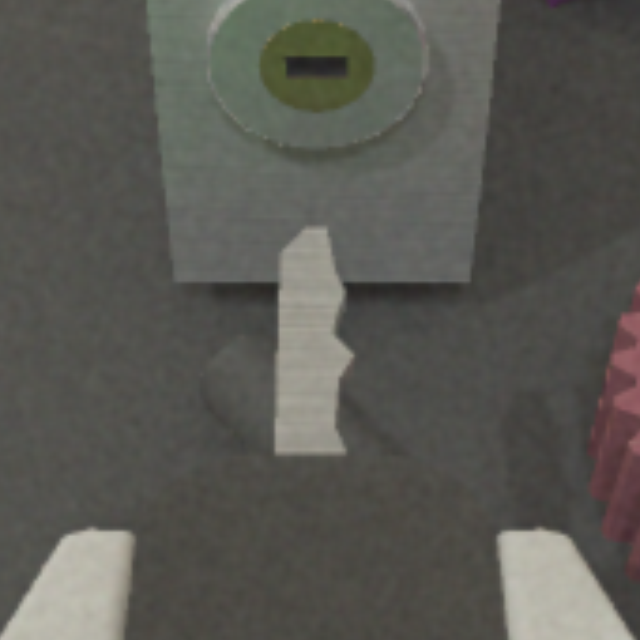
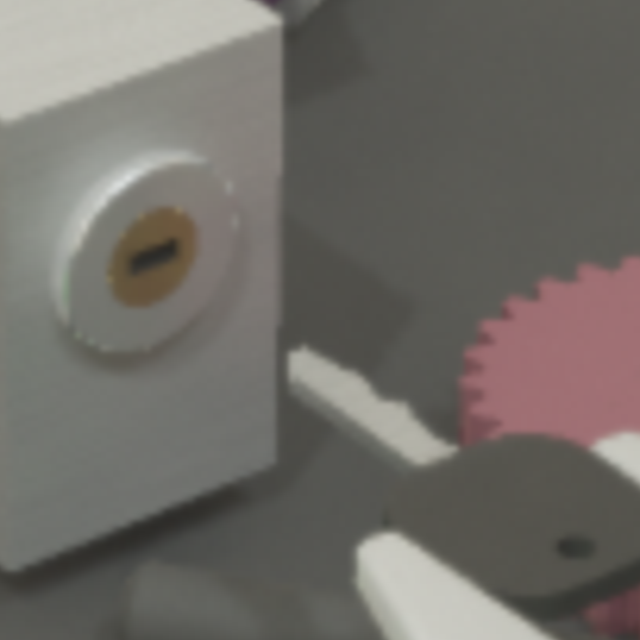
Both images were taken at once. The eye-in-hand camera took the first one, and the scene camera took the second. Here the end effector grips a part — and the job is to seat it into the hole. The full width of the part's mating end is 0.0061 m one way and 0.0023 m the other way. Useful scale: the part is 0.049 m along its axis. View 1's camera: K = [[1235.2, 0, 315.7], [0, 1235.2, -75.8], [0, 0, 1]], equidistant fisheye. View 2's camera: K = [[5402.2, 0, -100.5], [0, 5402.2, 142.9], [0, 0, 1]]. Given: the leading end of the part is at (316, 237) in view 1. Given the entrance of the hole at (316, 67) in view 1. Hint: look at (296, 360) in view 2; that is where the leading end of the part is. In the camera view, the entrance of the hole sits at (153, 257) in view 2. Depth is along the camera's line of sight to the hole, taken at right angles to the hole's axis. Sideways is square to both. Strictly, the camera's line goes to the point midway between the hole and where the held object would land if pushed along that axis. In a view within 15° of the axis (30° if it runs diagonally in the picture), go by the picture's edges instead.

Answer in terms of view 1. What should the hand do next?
It's lined up and straight, so slide it straight in.
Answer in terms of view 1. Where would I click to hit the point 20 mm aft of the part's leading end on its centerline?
(316, 419)
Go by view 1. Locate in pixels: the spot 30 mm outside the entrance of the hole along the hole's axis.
(316, 278)
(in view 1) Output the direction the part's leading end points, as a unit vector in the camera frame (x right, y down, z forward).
[0.00, -0.51, 0.86]
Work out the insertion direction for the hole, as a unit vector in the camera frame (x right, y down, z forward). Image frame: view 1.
[0.00, -0.51, 0.86]
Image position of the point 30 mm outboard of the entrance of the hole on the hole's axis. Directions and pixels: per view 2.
(326, 382)
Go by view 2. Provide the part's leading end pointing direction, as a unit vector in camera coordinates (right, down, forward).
[-0.56, -0.41, 0.72]
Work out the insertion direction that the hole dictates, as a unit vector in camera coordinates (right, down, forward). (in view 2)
[-0.56, -0.41, 0.72]
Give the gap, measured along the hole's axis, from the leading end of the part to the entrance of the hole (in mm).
25.1
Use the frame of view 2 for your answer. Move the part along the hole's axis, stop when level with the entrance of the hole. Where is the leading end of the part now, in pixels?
(152, 256)
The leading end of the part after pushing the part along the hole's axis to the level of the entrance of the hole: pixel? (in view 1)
(316, 66)
